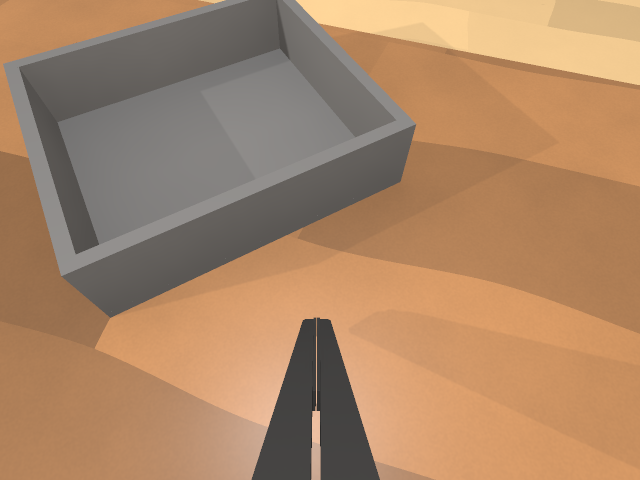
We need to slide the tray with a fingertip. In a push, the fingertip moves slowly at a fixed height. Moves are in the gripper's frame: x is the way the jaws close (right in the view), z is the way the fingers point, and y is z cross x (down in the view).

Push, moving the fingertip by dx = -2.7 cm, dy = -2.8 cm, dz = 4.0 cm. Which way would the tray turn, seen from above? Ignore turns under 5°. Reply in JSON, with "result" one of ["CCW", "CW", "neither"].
{"result": "neither"}
